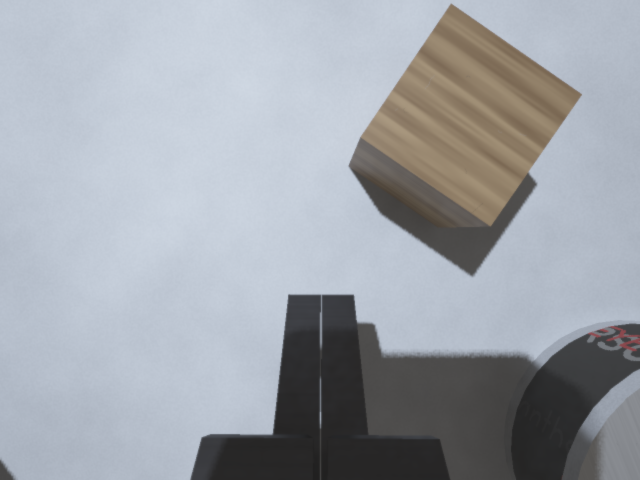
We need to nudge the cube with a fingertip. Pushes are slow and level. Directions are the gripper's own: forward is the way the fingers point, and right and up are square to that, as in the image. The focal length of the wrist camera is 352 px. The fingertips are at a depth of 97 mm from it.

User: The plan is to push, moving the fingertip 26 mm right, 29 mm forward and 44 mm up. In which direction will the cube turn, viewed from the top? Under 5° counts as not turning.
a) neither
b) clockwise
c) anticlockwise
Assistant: b

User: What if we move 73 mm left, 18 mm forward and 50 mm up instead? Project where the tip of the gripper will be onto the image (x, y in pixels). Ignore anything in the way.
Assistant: [10, 118]

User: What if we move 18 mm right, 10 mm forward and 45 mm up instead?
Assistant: [403, 151]

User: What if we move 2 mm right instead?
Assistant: [328, 321]

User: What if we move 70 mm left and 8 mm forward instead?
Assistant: [83, 299]
